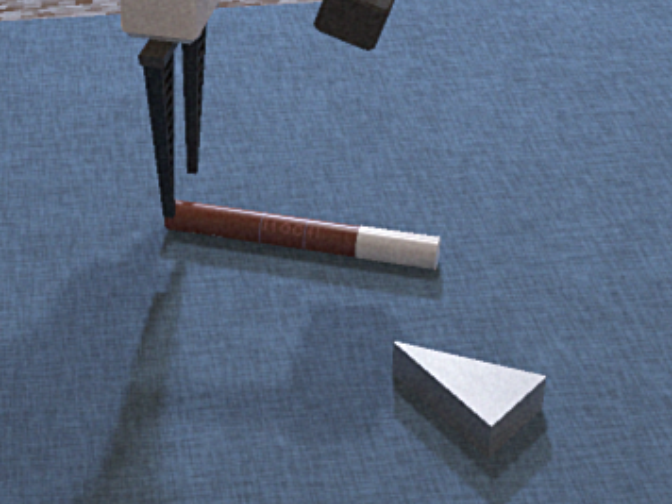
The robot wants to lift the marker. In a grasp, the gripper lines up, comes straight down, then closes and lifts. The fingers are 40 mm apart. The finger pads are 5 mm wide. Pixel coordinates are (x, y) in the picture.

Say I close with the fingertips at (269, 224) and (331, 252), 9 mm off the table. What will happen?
A finger hits the marker on the way in.
